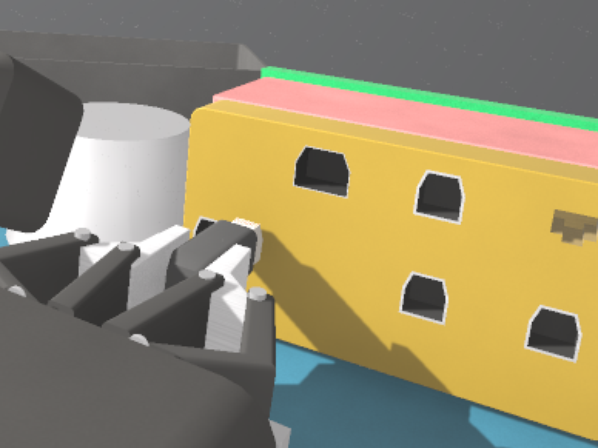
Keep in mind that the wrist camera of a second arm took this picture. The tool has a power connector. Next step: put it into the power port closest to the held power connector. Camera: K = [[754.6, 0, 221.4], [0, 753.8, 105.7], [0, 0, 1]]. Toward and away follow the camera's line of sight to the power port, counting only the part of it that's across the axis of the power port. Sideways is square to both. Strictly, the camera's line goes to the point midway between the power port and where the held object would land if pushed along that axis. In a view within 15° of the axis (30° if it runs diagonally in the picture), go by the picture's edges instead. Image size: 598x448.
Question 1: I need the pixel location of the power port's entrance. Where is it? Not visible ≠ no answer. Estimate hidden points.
(211, 238)

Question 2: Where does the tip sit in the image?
(246, 237)

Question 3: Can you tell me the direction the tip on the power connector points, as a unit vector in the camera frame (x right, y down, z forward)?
[0.44, -0.16, 0.88]

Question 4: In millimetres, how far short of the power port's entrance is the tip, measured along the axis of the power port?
3 mm

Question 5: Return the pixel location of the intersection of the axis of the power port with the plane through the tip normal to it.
(207, 241)

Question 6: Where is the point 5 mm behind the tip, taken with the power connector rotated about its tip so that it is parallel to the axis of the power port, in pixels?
(240, 242)

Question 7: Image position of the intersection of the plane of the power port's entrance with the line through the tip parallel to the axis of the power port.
(249, 235)

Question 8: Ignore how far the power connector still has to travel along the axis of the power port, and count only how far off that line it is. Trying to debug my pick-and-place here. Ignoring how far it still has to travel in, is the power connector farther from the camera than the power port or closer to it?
Closer

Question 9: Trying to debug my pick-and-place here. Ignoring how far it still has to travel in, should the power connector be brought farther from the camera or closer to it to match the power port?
Farther
